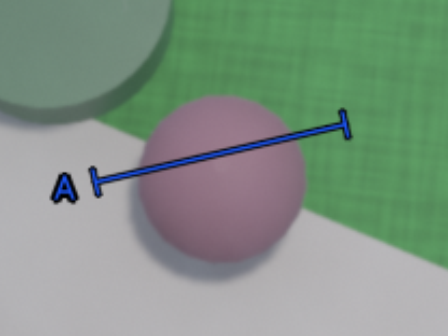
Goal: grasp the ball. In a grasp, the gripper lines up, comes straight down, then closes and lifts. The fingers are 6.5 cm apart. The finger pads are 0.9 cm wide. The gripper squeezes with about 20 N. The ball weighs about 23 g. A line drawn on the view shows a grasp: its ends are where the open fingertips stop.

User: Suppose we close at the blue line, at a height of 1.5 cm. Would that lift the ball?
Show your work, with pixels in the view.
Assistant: Open fingertips: [95, 182] and [345, 124]
Way in: clear.
The fingers overlap it by 2.6 cm from their tips.
Width at the pads: 4.0 cm
Once gripped, the pads press on it about 10° from head-on.
Weight: about 23 g
Center of mass: [222, 179], 0.8 cm horizontally from the middle of where it's gripped
The pads can hold that.
Answer: Yes
